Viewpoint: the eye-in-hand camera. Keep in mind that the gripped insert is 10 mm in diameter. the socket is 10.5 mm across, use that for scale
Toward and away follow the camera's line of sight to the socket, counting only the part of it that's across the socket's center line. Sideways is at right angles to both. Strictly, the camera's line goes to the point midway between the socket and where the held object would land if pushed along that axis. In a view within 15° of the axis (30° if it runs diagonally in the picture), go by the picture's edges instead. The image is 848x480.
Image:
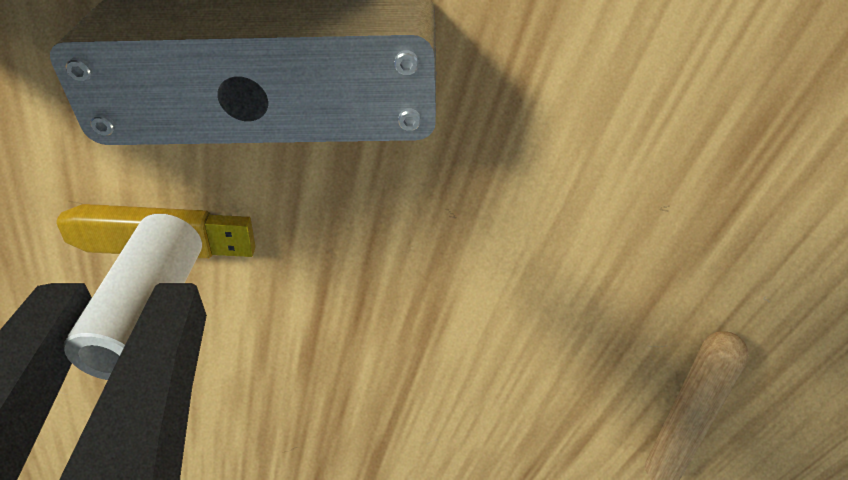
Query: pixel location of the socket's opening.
(243, 99)
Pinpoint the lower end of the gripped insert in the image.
(170, 238)
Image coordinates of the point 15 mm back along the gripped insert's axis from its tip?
(130, 308)
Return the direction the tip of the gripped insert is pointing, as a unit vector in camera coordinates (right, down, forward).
[0.07, -0.66, 0.74]
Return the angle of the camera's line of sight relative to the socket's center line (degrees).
33
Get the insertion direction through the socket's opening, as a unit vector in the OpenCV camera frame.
[0.02, -0.66, 0.75]
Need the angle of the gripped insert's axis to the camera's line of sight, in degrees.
48
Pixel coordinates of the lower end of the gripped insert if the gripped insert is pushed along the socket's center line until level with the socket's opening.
(235, 103)
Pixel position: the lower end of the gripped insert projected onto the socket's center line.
(179, 234)
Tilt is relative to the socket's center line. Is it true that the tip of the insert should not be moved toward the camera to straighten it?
Yes
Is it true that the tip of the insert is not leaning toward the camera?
No
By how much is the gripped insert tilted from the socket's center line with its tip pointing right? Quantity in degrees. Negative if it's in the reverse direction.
3
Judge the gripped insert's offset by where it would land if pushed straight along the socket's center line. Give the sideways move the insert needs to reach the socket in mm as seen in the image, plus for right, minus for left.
+1.0 mm
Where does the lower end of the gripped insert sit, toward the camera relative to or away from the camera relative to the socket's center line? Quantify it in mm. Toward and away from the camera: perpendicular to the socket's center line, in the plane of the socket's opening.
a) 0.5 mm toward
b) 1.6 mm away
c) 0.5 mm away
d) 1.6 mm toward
b
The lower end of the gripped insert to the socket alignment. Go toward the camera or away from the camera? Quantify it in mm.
1.6 mm toward
